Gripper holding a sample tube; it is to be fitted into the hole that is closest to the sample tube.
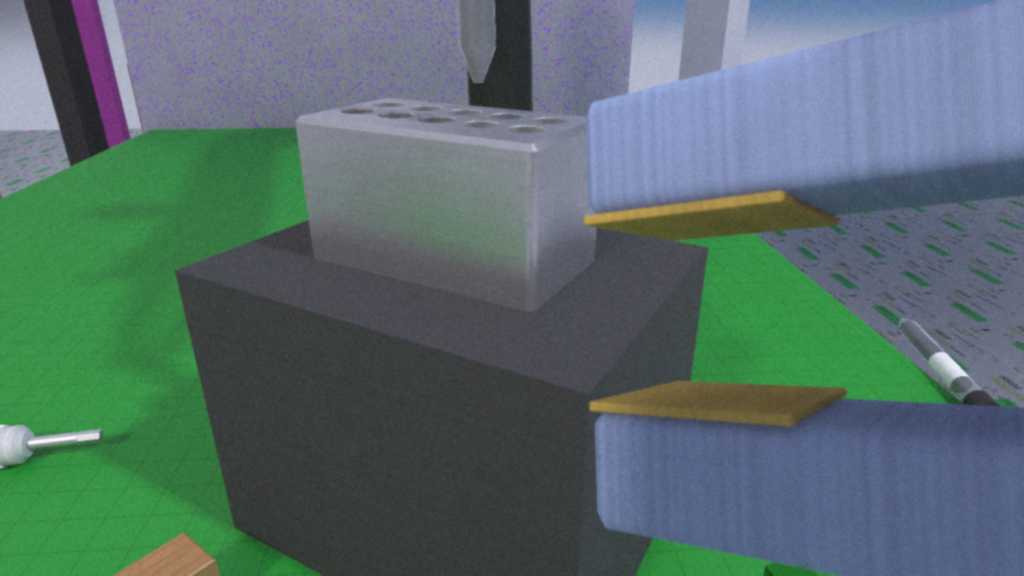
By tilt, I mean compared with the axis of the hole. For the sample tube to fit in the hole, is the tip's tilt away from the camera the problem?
No
